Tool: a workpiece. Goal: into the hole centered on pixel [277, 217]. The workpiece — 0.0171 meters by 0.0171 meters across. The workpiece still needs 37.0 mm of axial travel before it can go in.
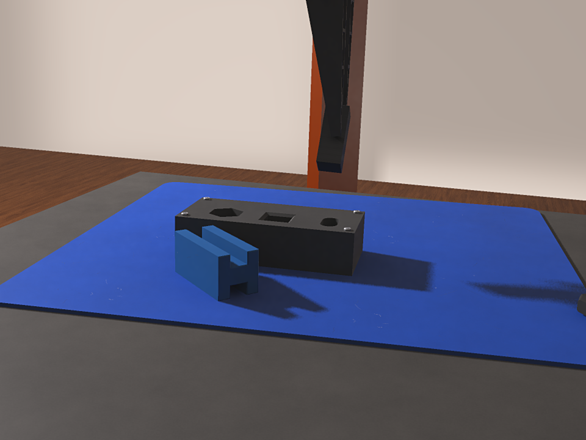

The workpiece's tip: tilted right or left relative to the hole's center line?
Left
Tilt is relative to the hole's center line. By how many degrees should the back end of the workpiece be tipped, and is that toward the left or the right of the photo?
7°, toward the left.
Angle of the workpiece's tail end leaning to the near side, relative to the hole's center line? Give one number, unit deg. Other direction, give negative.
-33
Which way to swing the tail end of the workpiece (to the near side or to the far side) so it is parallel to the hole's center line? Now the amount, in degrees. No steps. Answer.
Near side, 33 deg
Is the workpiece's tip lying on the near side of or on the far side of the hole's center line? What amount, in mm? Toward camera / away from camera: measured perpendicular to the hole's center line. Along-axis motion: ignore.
Hard to tell from this view: probably between 1.0 mm to the near side and 11.0 mm to the far side. A closer look or another angle would help.
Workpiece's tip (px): [329, 167]
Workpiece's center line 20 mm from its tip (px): [333, 141]
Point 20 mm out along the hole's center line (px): [278, 190]
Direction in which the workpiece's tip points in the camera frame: [-0.17, 0.94, -0.29]
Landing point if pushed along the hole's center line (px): [326, 218]
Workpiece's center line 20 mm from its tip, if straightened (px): [330, 139]
